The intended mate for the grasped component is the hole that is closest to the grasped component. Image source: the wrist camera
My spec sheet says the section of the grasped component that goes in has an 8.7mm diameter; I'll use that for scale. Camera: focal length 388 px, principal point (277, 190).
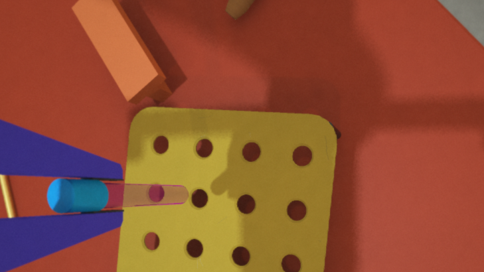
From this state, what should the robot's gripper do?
Shift the grasped component 0.0020 m toward the bottom of the picture and 0.0064 m further from the camera. Then push it straight in.

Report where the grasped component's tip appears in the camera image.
(181, 194)

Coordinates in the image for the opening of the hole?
(198, 198)

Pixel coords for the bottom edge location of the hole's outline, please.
(198, 208)

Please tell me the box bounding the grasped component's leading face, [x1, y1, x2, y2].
[173, 186, 188, 203]

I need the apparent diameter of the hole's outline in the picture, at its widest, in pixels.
19

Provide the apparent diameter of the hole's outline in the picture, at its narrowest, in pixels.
17

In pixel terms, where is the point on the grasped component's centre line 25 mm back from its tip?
(147, 195)

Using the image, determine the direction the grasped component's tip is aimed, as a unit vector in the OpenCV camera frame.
[0.30, 0.01, 0.95]

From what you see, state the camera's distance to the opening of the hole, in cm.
21.1 cm

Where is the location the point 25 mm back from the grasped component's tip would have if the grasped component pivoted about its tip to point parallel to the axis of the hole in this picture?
(147, 195)

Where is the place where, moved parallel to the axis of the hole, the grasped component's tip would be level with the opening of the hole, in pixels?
(209, 194)
